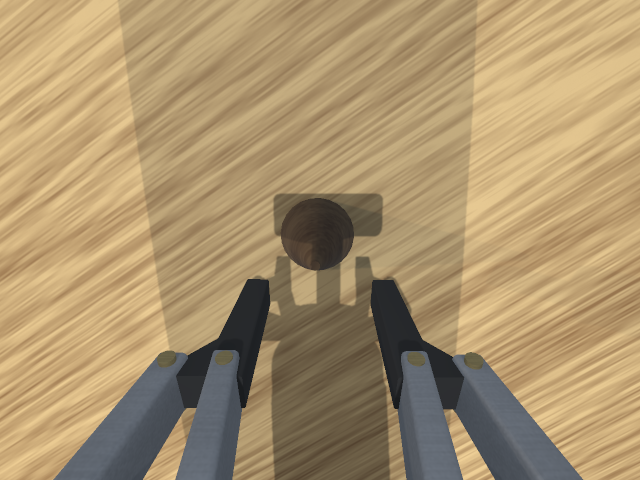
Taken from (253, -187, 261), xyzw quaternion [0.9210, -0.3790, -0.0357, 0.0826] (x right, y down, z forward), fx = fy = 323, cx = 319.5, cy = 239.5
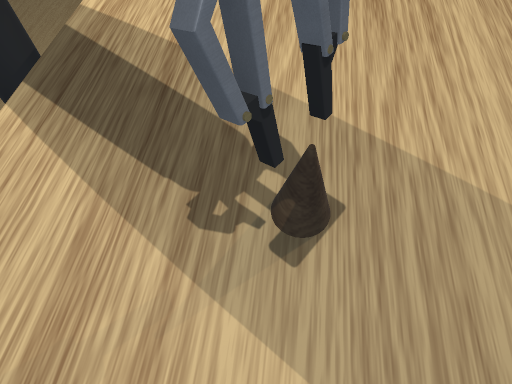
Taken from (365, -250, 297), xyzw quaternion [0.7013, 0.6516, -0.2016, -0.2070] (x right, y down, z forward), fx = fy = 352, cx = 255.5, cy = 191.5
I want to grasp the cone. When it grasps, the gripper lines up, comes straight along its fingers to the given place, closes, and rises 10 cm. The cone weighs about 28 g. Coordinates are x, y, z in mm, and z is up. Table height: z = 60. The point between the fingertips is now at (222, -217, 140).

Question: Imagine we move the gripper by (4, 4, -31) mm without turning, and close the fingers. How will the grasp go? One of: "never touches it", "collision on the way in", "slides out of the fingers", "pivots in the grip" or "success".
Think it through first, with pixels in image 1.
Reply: Open fingertips: (279, 259) and (362, 259)
Their height above the table: 49 mm
Way in: clear.
The fingers overlap it by 20 mm from their tips.
Width at the pads: 18 mm
Once gripped, the pads press on it about 15° from head-on.
Weight: about 28 g
Center of mass: (316, 240)
The pads can hold that.
Answer: success

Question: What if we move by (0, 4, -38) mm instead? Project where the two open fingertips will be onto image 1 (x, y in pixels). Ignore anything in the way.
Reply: (274, 261) and (353, 261)

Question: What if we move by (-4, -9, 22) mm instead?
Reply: (271, 341) and (392, 342)
